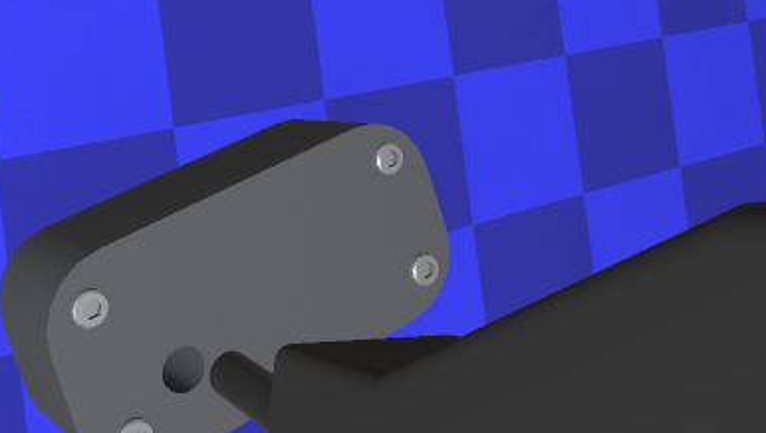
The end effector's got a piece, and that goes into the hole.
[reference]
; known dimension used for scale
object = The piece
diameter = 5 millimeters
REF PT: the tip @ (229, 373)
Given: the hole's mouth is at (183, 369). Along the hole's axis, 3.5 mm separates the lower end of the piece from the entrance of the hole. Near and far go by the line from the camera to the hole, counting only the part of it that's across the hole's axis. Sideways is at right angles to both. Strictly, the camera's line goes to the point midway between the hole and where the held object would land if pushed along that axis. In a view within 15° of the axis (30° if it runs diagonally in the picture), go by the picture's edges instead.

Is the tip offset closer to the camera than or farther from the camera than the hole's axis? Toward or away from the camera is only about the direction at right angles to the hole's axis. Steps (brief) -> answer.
Tip at (229, 373), hole at (183, 369)
Gap along the axis ≈ 3.5 mm
Pushed straight in, it lands at (217, 366)
Its miss has a component of 28.0 px farther from the camera
Scale that way ≈ 7.67 px/mm
Offset = 28.0 / 7.67 = 3.7 mm
=> farther
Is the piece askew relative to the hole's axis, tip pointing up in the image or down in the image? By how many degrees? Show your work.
Tip at (229, 373)
10 mm back along its center line: (267, 399)
If it were straight, that would be at (268, 393)
The difference has a component of 5.6 px down in the image
At about 10.03 px/mm, that's 5.6 / 10.03 = 0.6 mm
Its tail end leans asin(0.6 / 10) = 3° that way, so its tip points up in the image
=> up, 3°
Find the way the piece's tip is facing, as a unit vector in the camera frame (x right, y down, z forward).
[-0.52, 0.03, 0.85]
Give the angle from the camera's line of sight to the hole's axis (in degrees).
26°
